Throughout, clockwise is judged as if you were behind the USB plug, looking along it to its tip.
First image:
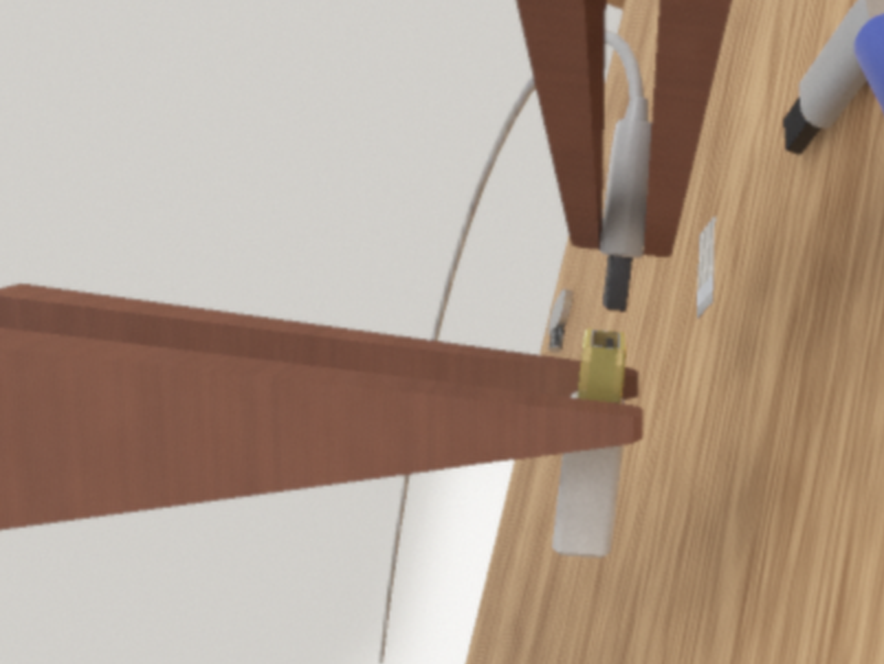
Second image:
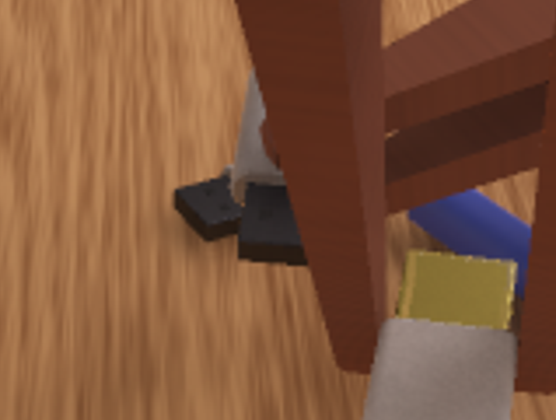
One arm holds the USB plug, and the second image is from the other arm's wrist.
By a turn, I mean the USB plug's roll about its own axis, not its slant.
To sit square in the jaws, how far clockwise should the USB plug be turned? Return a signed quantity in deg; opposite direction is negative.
9
